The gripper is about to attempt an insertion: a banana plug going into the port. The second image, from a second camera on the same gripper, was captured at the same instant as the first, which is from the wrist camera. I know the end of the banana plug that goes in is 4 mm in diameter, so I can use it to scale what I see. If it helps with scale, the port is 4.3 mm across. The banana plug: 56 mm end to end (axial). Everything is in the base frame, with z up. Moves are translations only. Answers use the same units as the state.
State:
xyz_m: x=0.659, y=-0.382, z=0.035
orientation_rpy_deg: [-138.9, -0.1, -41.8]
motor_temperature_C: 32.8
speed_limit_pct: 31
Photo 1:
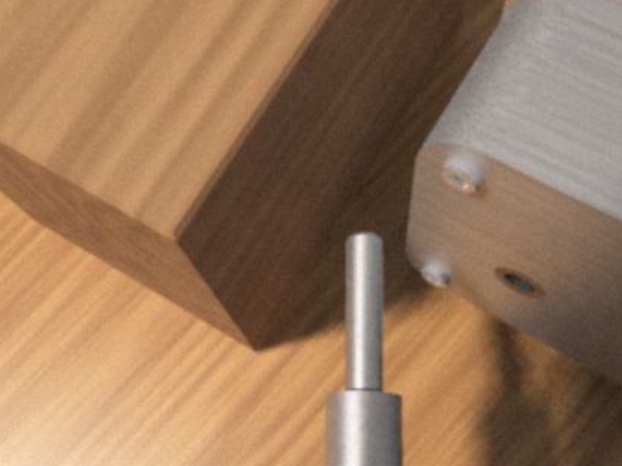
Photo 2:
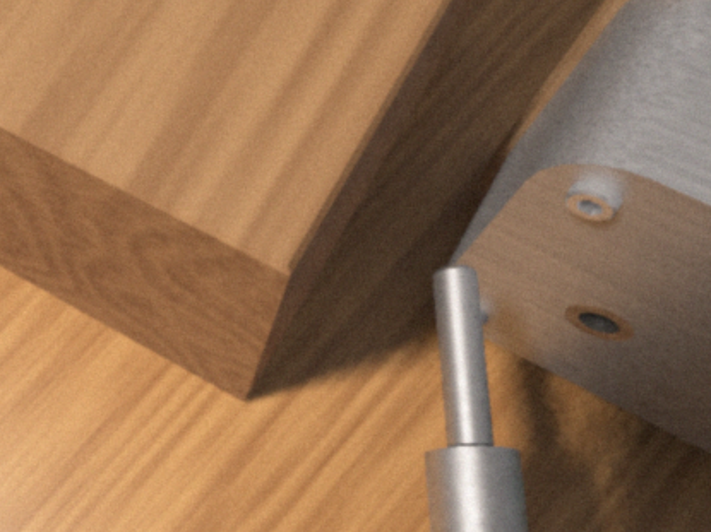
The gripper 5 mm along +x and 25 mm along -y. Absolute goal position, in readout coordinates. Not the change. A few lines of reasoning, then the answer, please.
Now at x=0.659, y=-0.382, z=0.035
Move by x=0.005, y=-0.025, z=0.000
x: 0.659 + 0.005 = 0.664
y: -0.382 - 0.025 = -0.407
z: 0.035 + 0.000 = 0.035
So: x=0.664, y=-0.407, z=0.035

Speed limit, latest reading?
31%
